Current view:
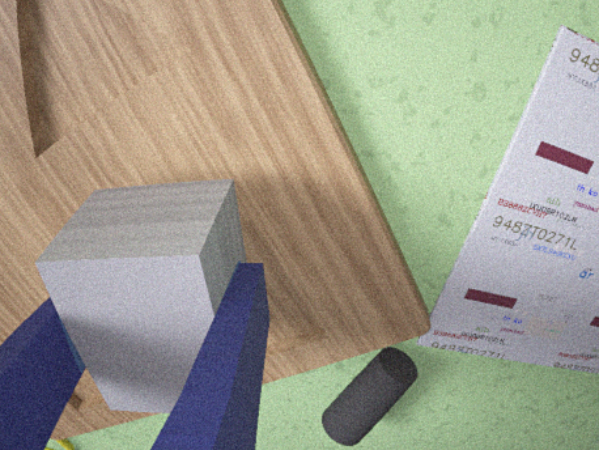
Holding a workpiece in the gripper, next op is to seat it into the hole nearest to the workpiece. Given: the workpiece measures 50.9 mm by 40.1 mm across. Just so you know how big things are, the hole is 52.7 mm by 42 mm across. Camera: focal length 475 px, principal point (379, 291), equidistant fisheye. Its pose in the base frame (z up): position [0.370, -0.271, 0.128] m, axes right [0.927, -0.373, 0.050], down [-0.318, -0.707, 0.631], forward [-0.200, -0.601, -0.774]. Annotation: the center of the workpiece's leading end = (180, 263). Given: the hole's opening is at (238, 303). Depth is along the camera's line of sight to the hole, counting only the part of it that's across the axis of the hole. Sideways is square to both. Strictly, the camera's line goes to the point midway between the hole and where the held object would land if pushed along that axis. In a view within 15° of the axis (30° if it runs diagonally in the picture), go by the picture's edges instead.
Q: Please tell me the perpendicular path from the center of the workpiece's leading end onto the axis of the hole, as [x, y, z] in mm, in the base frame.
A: [-0.2, -28.3, 0.0]
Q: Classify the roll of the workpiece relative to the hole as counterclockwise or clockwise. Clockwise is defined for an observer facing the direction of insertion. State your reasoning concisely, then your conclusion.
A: Across its leading end, its midline runs from (119, 266) to (247, 262)
Matched to the hole, that would run from (131, 286) to (237, 238)
So it's rolled about 23° clockwise
Answer: Clockwise
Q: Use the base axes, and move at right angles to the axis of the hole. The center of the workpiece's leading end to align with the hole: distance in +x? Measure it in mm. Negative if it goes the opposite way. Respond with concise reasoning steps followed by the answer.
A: Move right ≈ 21.5 mm, along [0.65, -0.76, 0.00]
Move away from the camera ≈ 18.4 mm, along [-0.76, -0.65, 0.00]
x: 21.5 × 0.65 + 18.4 × -0.76 = 0.0 mm
Answer: 0.0
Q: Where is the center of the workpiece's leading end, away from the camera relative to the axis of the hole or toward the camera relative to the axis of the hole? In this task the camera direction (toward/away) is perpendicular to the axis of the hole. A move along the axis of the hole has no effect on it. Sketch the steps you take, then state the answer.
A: Leading end at (180, 263), hole at (238, 303)
Gap along the axis ≈ 13.0 mm
Pushed straight in, it lands at (191, 238)
Its miss has a component of 44.5 px toward the camera
Scale that way ≈ 2.41 px/mm
Offset = 44.5 / 2.41 = 18.5 mm
Answer: Toward
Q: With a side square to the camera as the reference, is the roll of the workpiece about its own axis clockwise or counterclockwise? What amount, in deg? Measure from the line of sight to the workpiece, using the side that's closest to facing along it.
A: 34° counterclockwise
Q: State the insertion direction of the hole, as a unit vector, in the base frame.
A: [0.00, 0.00, -1.00]
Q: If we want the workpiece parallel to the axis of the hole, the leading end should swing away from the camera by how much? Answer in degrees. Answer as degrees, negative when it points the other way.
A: 0
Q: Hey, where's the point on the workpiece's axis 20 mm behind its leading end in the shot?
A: (159, 310)
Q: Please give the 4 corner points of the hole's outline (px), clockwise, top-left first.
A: (146, 267), (251, 218), (329, 337), (231, 368)
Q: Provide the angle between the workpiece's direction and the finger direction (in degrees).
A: 8
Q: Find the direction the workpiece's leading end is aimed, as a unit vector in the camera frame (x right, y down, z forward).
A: [-0.05, -0.63, 0.77]
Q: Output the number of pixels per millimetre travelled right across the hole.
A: 3.0
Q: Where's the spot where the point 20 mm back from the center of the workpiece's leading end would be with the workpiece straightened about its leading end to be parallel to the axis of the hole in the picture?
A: (159, 310)
